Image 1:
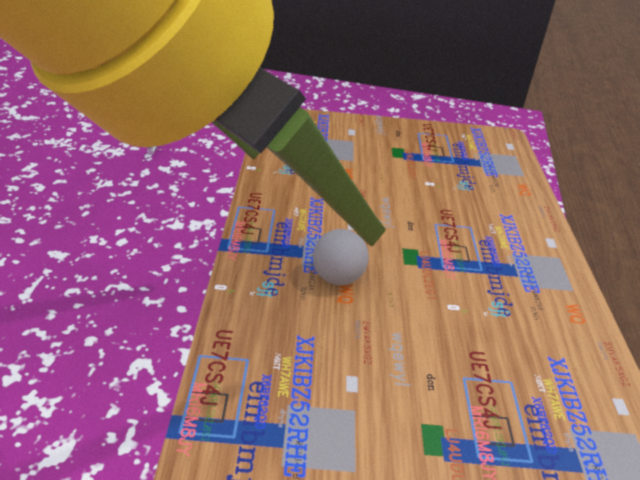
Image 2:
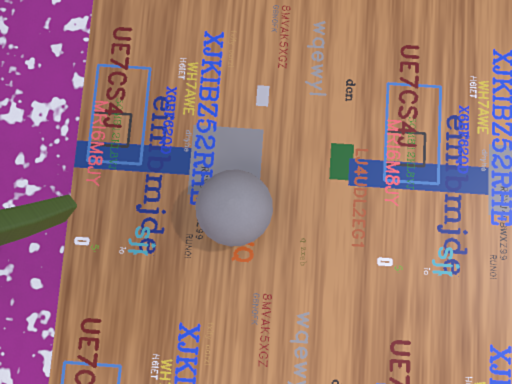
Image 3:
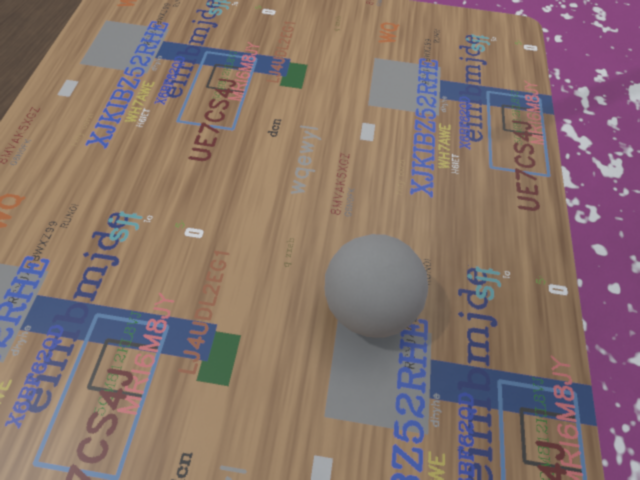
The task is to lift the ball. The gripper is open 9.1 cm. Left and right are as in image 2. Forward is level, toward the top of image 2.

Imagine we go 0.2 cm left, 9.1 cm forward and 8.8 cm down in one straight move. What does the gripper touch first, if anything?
The ball
